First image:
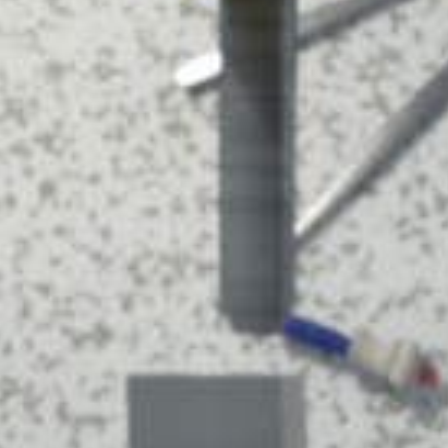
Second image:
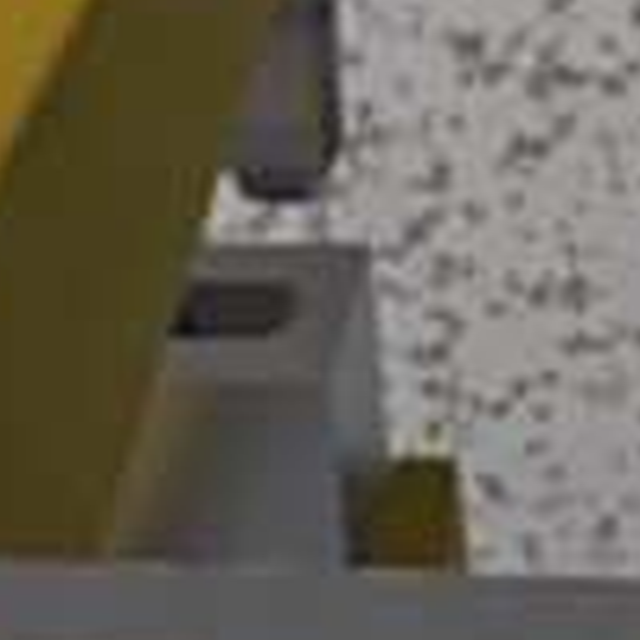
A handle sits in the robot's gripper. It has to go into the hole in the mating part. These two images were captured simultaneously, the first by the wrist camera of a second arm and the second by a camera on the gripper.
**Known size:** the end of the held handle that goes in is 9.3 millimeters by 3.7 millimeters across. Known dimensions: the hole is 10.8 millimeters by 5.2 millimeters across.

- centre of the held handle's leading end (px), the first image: (257, 334)
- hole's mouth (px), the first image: (220, 374)
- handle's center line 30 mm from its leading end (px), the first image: (257, 82)
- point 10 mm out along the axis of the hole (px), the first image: (218, 288)
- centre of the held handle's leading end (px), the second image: (281, 192)
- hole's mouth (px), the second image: (222, 309)
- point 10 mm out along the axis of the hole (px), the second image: (208, 184)
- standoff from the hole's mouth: 4.8 mm
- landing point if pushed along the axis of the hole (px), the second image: (287, 249)
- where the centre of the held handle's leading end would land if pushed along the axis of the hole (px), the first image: (258, 374)

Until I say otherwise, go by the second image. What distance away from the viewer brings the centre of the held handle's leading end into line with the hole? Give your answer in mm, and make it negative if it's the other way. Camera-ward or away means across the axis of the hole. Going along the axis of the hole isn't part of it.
-4.2

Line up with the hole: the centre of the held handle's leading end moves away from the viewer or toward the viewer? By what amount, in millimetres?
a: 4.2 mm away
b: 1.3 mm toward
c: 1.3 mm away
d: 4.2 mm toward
d

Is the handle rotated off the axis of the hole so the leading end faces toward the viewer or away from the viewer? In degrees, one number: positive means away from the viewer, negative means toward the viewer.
-1.1

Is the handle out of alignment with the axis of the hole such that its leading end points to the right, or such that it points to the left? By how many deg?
left, 1.3 deg
